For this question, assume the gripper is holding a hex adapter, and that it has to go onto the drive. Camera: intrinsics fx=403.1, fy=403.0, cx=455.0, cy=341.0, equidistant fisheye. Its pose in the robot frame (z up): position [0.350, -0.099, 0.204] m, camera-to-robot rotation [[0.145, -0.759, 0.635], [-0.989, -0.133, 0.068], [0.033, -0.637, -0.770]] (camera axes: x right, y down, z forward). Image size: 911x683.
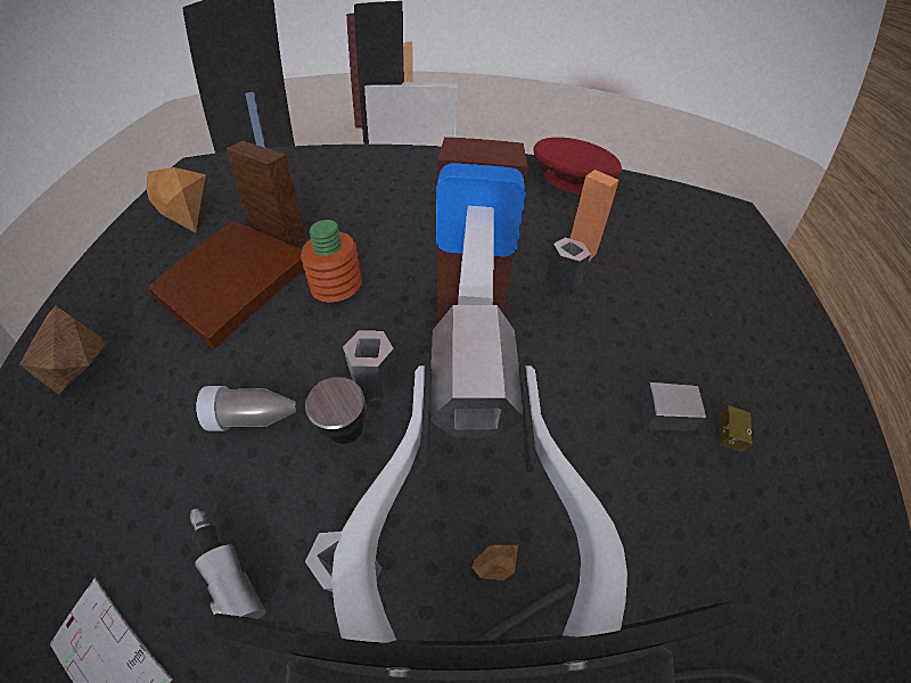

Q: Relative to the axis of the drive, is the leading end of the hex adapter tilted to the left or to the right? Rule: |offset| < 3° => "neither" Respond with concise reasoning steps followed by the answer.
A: Leading end at [473, 329]
30 mm back along its center line: [476, 405]
If it were straight, that would be at [469, 404]
The difference has a component of 7.5 px to the right
At about 3.34 px/mm, that's 7.5 / 3.34 = 2.2 mm
Its tail end leans asin(2.2 / 30) = 4° that way, so its leading end points to the left
Final answer: left
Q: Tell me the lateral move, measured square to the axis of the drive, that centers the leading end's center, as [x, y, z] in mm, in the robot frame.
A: [0.0, 0.0, -4.4]
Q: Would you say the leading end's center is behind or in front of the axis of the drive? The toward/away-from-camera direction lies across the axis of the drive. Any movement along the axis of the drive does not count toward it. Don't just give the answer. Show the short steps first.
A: Leading end at [473, 329], drive at [474, 309]
Gap along the axis ≈ 14.1 mm
Pushed straight on, it lands at [475, 300]
Its miss has a component of 8.3 px toward the viewer
Scale that way ≈ 1.9 px/mm
Offset = 8.3 / 1.9 = 4.4 mm
Final answer: in front
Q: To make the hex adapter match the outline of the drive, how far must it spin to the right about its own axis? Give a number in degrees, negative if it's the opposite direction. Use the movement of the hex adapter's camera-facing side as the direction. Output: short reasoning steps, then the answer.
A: Across its leading end, its midline runs from [435, 329] to [511, 329]
Matched to the drive, that would run from [435, 328] to [511, 330]
So it's rolled about 2° to the left
Final answer: 2
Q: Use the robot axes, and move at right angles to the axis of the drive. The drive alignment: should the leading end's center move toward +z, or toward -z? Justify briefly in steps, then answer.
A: Move to the right ≈ -0.1 mm, along [0.07, -1.00, 0.03]
Move away from the viewer ≈ 4.3 mm, along [0.00, -0.03, -1.00]
z: -0.1 × 0.03 + 4.3 × -1.0 = -4.3 mm
Final answer: -z
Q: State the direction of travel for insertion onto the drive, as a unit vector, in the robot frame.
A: [1.00, 0.07, 0.00]
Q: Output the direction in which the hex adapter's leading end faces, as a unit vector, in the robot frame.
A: [0.99, 0.15, 0.00]
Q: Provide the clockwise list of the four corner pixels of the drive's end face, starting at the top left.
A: [458, 295], [493, 298], [489, 321], [457, 319]
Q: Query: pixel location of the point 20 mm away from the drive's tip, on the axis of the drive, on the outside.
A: [472, 350]
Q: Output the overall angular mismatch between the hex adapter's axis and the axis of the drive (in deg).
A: 4
